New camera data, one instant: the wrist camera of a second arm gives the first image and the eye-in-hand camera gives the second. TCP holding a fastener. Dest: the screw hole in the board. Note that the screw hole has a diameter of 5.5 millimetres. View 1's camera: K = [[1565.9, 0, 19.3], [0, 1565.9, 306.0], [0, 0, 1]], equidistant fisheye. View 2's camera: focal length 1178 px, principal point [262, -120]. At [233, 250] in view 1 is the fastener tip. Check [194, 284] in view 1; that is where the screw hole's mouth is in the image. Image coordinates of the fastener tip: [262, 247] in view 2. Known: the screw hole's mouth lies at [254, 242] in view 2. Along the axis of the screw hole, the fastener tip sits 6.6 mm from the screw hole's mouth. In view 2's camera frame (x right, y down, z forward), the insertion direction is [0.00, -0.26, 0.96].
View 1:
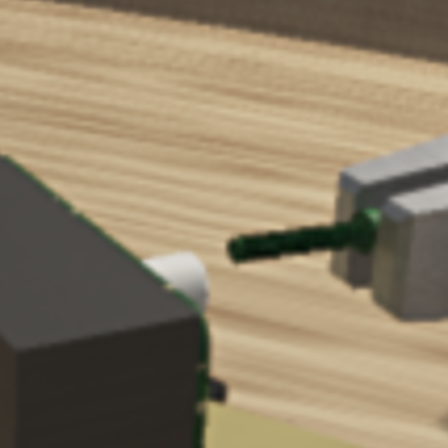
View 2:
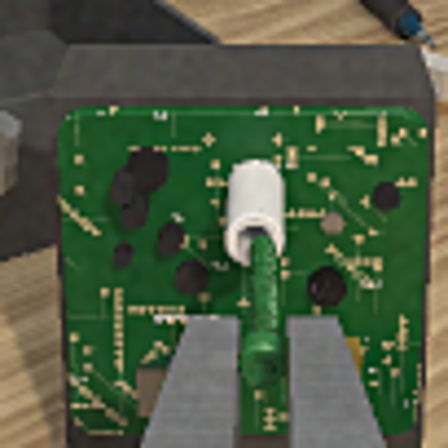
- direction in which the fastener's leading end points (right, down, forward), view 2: [0.00, -0.30, 0.95]
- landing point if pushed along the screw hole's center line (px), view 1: [191, 258]
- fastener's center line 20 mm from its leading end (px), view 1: [354, 234]
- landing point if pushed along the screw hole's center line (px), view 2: [262, 221]
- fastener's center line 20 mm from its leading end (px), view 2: [262, 344]
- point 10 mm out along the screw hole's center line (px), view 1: [258, 273]
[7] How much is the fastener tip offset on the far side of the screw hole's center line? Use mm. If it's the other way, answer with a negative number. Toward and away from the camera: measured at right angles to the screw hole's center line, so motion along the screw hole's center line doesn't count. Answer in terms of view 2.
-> -3
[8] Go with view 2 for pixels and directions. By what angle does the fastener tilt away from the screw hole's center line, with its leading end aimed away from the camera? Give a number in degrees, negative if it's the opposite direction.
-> -2
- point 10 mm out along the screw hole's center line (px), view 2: [254, 283]
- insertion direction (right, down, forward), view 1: [-0.91, 0.17, -0.37]
